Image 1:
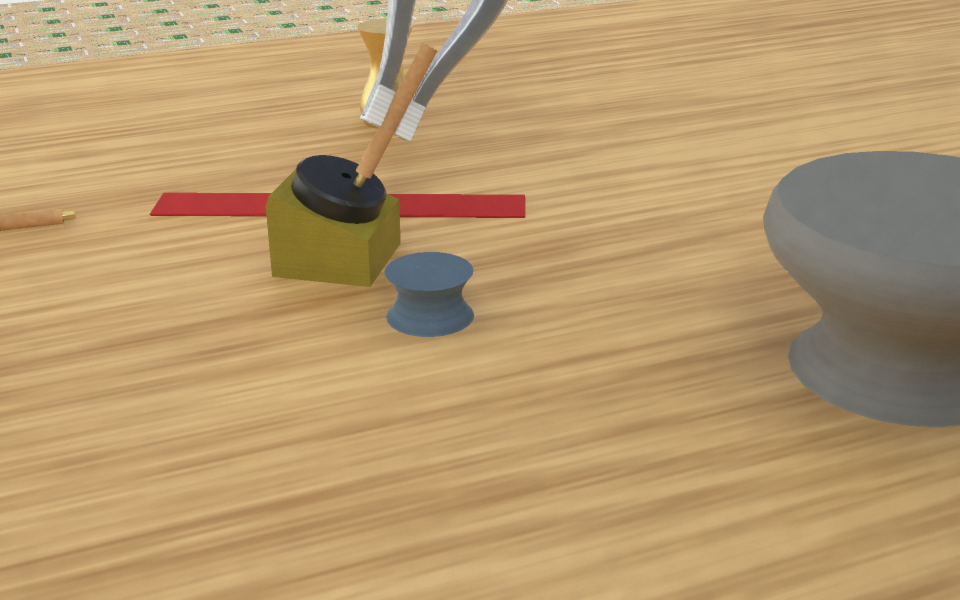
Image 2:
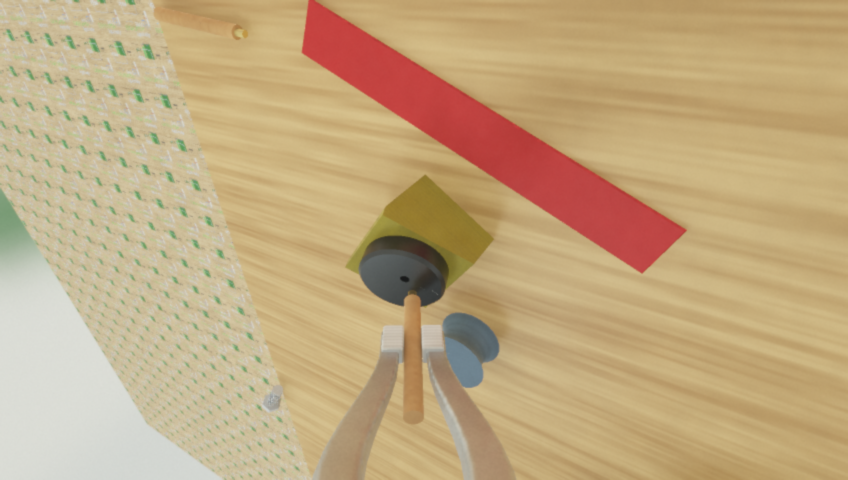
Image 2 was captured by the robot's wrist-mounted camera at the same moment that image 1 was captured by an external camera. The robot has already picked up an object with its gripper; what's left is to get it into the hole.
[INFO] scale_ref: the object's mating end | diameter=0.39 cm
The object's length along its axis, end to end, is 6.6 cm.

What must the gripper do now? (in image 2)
Tilt the object's tail end 10 degrees left and 18 degrees away from the camera, pivoting on its tip. Shift the object 5.0 mm left and 7.5 mm toward the camera. Then guide it straight in.
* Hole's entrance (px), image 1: [346, 175]
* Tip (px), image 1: [357, 185]
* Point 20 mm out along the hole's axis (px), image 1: [360, 135]
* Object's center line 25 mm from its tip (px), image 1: [384, 133]
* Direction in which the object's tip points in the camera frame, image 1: [-0.48, 0.86, 0.18]
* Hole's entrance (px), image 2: [404, 279]
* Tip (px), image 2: [412, 293]
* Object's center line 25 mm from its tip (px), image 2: [412, 331]
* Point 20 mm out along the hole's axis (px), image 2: [392, 316]
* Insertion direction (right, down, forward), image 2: [0.22, -0.71, 0.66]
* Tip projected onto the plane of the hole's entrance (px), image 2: [412, 291]
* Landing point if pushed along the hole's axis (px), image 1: [356, 187]
